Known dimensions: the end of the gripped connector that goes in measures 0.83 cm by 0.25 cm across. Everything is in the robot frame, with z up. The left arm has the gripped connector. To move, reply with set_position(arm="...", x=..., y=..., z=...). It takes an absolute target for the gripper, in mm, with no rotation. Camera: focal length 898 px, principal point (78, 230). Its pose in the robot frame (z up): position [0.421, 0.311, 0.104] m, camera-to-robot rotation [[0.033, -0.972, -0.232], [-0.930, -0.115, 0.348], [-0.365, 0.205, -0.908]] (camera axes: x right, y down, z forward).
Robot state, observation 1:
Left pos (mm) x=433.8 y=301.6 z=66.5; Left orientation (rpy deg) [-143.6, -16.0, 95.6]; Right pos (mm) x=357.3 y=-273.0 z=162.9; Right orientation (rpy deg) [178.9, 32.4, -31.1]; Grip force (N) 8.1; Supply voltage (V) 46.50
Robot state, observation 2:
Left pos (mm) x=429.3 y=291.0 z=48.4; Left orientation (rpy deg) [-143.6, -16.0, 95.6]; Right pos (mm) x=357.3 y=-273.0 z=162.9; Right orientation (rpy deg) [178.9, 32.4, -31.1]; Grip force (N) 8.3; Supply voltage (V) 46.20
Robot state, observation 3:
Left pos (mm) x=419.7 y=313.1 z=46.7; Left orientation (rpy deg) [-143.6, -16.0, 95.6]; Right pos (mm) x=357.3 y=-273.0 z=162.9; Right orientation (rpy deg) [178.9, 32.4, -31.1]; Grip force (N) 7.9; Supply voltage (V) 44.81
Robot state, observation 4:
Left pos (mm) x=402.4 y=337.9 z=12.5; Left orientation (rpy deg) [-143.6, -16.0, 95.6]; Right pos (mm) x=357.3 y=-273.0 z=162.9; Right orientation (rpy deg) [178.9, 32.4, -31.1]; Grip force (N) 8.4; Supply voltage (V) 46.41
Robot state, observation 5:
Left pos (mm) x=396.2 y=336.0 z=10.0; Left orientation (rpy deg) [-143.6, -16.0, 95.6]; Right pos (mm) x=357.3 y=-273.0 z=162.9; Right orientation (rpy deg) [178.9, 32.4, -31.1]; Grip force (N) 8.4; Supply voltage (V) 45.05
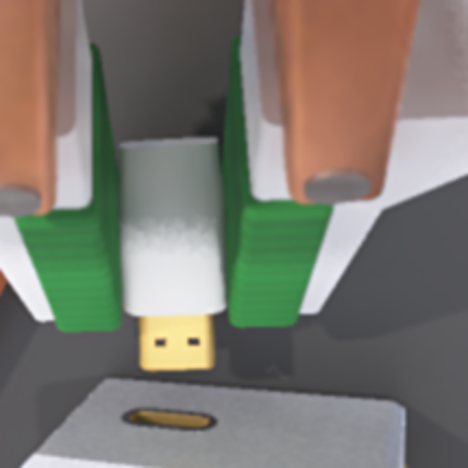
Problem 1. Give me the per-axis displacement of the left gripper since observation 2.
x=-33.1 y=45.0 z=-38.4
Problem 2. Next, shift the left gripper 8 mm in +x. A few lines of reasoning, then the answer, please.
Now at x=396.2 y=336.0 z=10.0
Move by x=8.0 y=0.0 z=0.0
x: 396.2 + 8.0 = 404.2
y: 336.0 + 0.0 = 336.0
z: 10.0 + 0.0 = 10.0
=> set_position(arm="left", x=404.2, y=336.0, z=10.0)
